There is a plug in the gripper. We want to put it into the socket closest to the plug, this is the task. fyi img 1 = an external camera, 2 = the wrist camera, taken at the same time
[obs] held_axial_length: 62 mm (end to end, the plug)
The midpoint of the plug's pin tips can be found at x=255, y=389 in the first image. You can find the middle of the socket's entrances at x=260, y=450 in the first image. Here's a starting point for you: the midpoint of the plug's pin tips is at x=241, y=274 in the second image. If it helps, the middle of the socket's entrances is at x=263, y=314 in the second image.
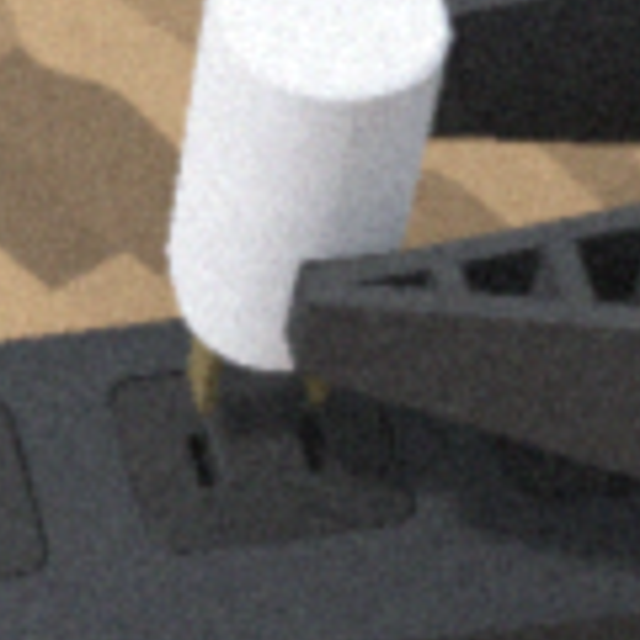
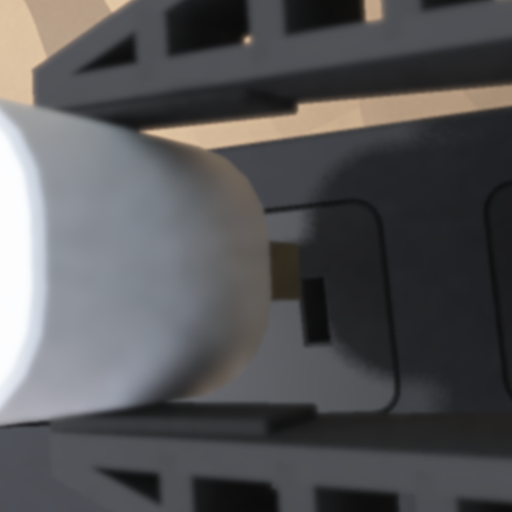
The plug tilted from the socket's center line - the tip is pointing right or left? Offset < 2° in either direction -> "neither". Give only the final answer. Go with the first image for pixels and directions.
neither
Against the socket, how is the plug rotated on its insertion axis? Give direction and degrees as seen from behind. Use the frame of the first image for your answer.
Clockwise 2°
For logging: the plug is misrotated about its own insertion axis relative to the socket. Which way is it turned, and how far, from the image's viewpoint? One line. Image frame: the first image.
clockwise 2 degrees
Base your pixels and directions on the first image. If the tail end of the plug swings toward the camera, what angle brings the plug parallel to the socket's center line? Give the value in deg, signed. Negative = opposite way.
3
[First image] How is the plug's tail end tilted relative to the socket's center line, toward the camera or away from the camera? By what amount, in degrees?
away, 3°
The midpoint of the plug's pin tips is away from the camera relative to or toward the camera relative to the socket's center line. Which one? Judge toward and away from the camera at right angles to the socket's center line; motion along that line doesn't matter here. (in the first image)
away
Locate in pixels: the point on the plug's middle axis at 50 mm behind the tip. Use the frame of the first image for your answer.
x=314, y=84
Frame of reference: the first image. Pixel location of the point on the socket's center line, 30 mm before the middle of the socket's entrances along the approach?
x=298, y=289
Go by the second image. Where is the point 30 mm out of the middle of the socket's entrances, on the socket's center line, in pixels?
x=148, y=330
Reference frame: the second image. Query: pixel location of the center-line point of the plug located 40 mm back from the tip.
x=65, y=265
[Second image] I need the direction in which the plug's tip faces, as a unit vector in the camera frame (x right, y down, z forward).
[0.52, 0.09, 0.85]
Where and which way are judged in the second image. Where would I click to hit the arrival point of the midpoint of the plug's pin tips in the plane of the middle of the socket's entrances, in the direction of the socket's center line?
x=259, y=273
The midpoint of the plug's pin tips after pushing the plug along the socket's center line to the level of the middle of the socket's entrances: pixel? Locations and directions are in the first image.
x=249, y=416
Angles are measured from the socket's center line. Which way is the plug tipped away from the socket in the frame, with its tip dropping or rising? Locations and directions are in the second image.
dropping
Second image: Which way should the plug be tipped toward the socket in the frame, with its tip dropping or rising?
rising
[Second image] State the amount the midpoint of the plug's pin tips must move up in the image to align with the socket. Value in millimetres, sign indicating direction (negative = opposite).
-4.8
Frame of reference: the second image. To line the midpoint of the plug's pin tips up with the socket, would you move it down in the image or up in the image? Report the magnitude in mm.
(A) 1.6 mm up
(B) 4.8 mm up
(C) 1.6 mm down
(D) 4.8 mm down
D
